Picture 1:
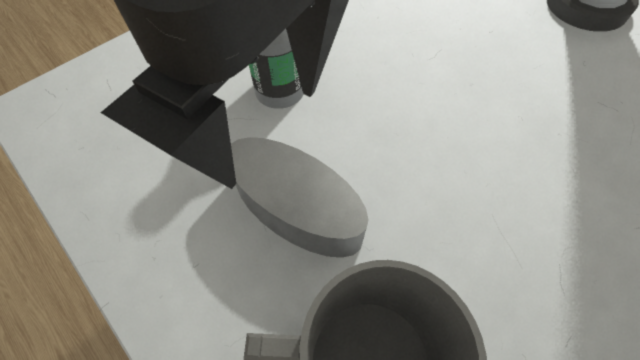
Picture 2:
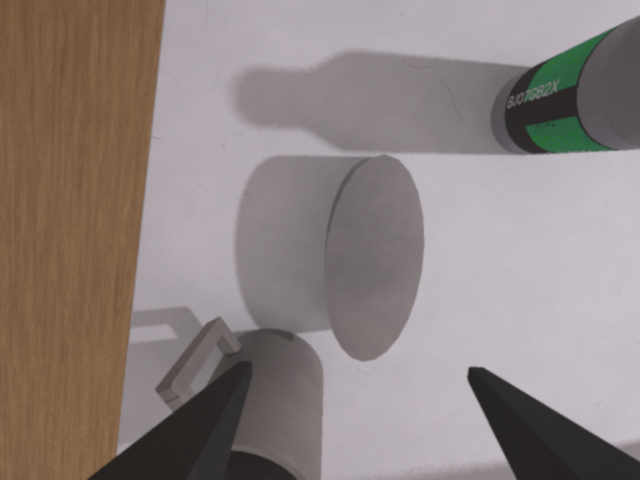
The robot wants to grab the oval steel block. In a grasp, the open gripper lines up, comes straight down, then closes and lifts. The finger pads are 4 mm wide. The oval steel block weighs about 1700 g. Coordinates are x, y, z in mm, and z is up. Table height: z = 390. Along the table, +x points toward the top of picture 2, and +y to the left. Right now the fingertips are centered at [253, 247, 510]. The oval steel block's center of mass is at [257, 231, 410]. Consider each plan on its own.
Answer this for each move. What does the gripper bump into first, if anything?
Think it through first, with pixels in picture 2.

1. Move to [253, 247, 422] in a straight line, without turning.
Path of the gripper's tip: [358, 369] to [344, 269]
Height above the table: 120 mm to 32 mm
After 81 mm, a finger hits the oval steel block at [402, 272].
Answer: The oval steel block

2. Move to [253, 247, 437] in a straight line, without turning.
Path of the gripper's tip: [358, 369] to [345, 279]
Height above the table: 120 mm to 47 mm
Nothing is in the way.
Answer: Nothing
